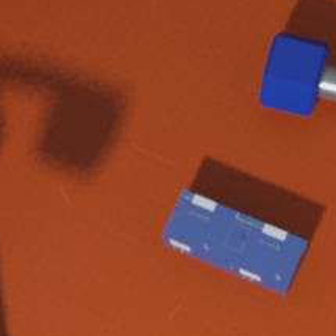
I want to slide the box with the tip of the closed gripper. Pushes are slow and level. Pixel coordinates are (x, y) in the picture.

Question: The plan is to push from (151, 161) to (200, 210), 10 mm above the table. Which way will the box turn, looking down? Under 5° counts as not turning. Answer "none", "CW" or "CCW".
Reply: none
